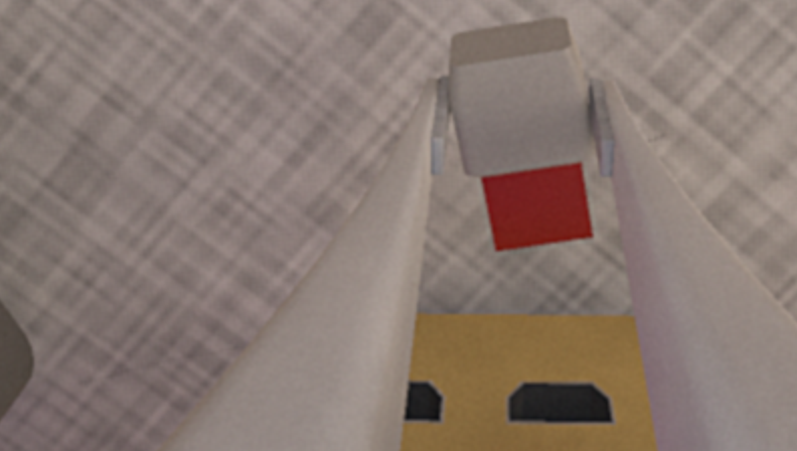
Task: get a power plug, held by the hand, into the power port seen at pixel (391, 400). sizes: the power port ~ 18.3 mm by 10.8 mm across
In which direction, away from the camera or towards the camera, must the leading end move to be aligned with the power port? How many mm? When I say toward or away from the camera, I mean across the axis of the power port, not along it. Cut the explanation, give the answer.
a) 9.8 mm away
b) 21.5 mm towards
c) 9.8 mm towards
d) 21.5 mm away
c
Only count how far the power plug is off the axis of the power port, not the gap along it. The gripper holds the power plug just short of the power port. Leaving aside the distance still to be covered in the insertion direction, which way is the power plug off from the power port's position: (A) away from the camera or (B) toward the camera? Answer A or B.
A
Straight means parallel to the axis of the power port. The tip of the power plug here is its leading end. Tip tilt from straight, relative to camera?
7° away from the camera.
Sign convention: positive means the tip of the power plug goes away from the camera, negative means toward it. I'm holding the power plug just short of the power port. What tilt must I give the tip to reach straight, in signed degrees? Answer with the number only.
-7
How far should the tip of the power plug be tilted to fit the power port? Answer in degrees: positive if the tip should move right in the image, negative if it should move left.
-10°
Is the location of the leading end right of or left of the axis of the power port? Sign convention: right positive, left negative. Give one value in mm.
27.5
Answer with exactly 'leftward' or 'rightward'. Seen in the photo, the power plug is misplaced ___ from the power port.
rightward
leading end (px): [543, 228]
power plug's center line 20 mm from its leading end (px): [526, 134]
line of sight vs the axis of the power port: 53 deg
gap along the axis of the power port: 28.7 mm
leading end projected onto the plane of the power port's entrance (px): [539, 365]
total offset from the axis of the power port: 29.2 mm
